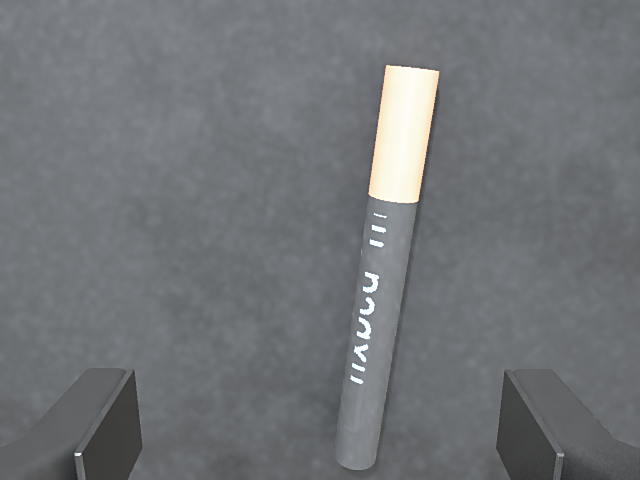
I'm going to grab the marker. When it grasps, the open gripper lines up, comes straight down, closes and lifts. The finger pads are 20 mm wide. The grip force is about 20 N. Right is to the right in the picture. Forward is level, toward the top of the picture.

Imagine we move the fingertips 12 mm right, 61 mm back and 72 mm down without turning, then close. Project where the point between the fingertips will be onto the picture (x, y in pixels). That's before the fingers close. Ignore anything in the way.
[350, 437]

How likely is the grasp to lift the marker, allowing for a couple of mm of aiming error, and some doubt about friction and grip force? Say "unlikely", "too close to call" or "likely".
likely

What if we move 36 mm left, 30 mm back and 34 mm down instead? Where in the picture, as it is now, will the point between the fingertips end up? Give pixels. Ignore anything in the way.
[197, 428]
